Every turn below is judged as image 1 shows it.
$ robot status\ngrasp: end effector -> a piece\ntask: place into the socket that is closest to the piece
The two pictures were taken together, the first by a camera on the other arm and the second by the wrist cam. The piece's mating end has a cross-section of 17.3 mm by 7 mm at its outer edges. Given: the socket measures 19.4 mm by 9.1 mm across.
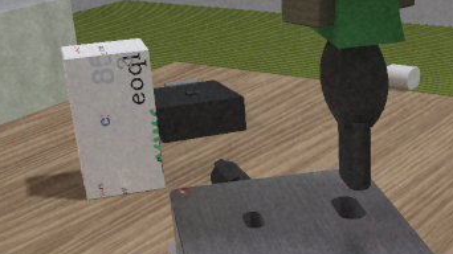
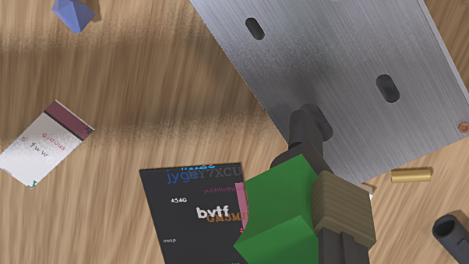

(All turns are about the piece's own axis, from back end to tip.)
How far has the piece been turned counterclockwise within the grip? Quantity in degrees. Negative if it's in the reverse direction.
-28
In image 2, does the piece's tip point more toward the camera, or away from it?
Away
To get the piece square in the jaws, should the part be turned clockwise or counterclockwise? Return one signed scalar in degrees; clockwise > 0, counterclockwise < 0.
-28
